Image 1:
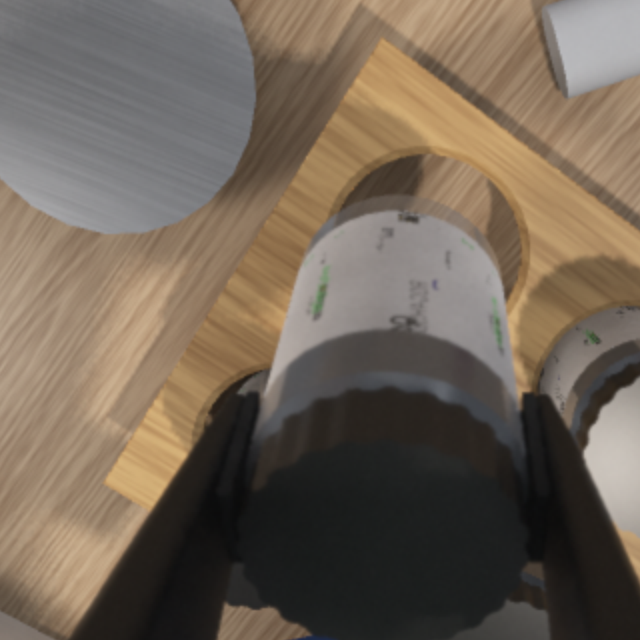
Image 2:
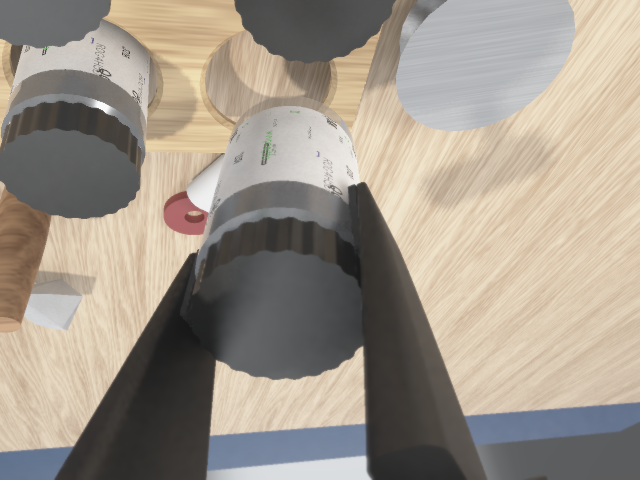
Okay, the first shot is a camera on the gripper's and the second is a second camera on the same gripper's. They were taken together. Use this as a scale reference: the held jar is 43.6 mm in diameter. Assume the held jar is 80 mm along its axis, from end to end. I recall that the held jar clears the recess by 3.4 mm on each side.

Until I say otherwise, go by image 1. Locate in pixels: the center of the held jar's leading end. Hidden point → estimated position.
(400, 288)

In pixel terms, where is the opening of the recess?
(426, 255)

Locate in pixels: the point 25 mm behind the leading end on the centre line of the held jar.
(396, 349)

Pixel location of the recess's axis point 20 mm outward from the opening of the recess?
(426, 264)

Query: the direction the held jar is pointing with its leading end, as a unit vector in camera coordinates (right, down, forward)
[-0.01, -0.60, 0.80]

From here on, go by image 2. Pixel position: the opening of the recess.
(269, 87)

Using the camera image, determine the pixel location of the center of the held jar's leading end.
(291, 153)

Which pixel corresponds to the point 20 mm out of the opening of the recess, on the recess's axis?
(275, 122)

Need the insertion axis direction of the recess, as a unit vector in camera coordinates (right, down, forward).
[-0.15, -0.80, 0.57]

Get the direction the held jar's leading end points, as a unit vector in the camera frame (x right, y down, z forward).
[-0.01, -0.60, 0.80]

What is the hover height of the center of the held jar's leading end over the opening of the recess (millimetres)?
41.6 mm

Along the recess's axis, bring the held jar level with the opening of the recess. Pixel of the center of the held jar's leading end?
(278, 77)

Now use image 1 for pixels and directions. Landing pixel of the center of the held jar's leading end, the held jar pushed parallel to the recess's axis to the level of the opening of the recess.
(406, 264)

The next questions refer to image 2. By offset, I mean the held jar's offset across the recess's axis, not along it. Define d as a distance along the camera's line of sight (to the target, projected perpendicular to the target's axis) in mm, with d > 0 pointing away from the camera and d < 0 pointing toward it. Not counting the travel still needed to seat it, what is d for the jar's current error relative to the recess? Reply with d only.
-4.2

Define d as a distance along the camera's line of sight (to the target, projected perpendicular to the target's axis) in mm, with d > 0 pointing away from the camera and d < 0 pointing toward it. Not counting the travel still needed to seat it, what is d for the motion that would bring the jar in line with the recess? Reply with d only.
4.2

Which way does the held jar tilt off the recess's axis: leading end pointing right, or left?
Right

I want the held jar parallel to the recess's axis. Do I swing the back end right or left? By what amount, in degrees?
Right, 6.5 deg

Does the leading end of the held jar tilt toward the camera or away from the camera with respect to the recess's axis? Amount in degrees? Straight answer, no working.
Away, 18.2 deg

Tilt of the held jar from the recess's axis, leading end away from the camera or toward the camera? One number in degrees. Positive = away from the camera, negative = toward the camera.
18.2

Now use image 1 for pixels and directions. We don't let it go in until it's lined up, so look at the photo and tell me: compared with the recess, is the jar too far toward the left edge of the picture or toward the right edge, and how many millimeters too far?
Toward the left edge, 5.3 mm
